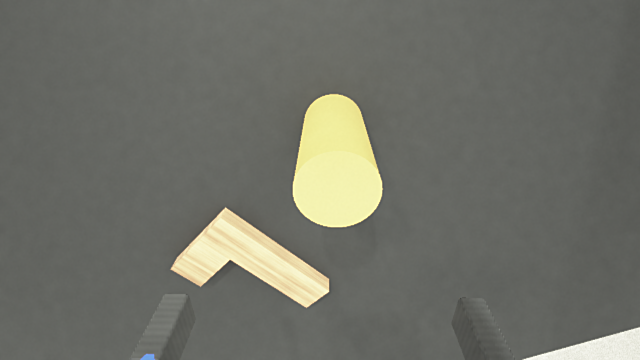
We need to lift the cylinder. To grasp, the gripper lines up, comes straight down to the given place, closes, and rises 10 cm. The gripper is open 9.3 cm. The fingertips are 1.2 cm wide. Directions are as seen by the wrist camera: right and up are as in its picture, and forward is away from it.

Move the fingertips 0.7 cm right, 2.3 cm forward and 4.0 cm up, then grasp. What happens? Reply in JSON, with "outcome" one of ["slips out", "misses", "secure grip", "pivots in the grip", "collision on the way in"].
{"outcome": "misses"}

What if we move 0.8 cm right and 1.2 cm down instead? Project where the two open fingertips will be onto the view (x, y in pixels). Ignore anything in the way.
(216, 339) and (477, 343)
